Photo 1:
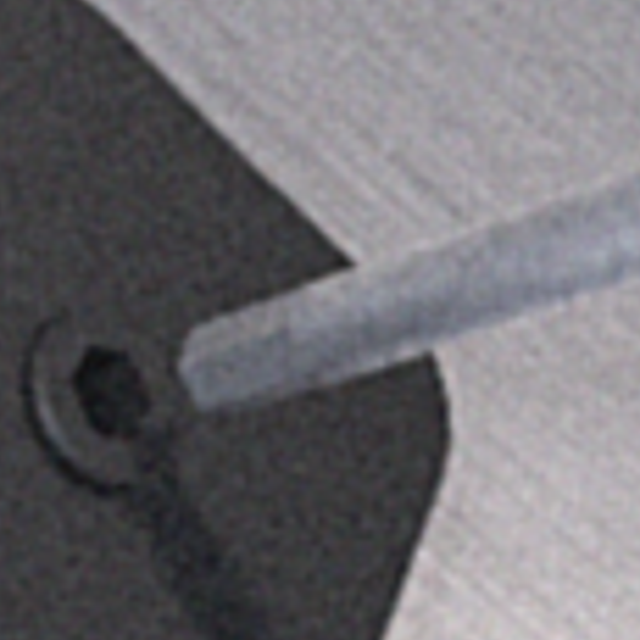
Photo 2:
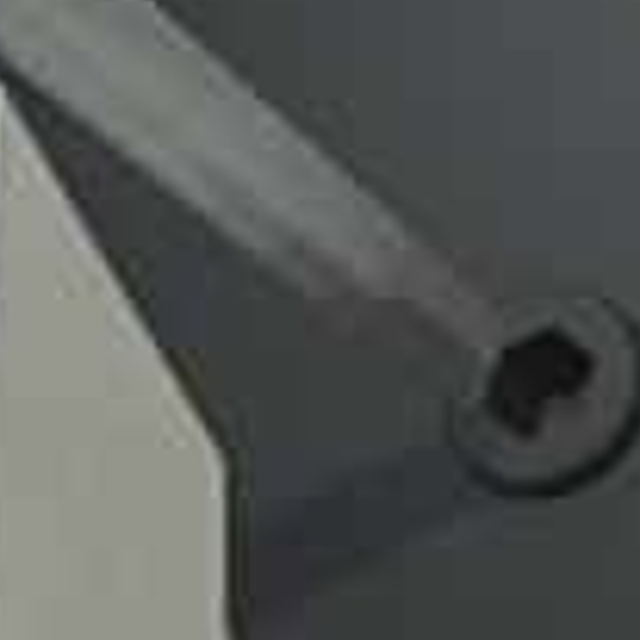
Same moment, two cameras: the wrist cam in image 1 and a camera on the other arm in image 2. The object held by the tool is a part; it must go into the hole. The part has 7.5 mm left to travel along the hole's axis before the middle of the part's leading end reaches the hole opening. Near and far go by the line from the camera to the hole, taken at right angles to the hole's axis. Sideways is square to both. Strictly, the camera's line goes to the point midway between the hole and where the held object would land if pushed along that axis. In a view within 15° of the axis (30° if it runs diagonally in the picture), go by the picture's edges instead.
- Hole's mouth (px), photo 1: (111, 393)
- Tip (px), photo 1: (210, 373)
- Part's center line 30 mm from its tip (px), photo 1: (588, 241)
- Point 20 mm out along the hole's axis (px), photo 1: (323, 288)
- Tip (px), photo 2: (457, 349)
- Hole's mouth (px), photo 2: (538, 382)
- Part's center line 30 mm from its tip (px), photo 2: (122, 68)
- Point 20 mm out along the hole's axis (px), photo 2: (369, 198)
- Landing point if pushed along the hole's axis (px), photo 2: (518, 414)
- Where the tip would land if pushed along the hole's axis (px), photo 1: (134, 409)
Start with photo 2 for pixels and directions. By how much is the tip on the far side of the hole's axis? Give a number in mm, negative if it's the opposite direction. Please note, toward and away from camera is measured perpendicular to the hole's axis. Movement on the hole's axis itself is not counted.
-1
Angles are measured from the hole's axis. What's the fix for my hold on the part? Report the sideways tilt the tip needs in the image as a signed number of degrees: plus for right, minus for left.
-4.0°
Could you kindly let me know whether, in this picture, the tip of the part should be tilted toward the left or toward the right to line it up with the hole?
The tip should be tilted toward the left.
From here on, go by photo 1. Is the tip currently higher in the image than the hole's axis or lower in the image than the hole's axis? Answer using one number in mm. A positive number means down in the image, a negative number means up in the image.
1
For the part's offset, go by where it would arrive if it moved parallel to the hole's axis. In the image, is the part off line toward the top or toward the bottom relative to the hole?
Toward the bottom
